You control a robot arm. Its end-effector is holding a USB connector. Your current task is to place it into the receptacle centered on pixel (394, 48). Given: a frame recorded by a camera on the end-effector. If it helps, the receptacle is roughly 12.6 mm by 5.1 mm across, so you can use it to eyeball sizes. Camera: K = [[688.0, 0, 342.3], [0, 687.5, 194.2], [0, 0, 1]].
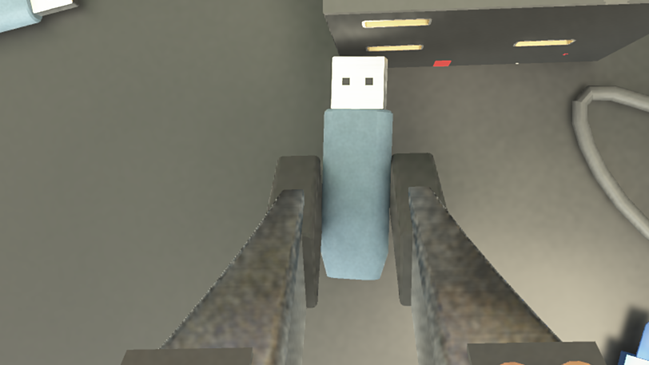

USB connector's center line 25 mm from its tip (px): (356, 167)
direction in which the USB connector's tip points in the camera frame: [0.03, -1.00, -0.03]
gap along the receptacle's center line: 0.003 m
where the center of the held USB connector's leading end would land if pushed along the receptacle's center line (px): (360, 44)
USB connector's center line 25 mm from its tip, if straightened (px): (362, 167)

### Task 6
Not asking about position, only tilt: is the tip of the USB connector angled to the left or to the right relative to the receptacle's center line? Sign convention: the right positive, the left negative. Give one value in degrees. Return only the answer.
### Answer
3

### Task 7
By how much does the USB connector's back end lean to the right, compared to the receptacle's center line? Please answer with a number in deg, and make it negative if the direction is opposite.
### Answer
-3

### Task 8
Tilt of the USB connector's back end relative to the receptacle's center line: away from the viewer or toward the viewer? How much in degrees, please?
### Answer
0°

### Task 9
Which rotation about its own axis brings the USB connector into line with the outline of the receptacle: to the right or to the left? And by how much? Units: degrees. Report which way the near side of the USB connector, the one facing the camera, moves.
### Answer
10° right

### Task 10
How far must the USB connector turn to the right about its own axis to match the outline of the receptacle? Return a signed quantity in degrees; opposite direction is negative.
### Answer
10

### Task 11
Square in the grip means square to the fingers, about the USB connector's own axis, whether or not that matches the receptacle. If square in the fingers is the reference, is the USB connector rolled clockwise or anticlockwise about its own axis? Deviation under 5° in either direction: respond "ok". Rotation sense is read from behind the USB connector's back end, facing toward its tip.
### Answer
anticlockwise

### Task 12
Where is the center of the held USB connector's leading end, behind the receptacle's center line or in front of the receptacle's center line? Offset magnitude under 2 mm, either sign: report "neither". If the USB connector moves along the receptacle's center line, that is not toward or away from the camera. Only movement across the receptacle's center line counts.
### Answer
in front

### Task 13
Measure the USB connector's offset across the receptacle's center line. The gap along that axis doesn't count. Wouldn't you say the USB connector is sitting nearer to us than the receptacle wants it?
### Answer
Yes
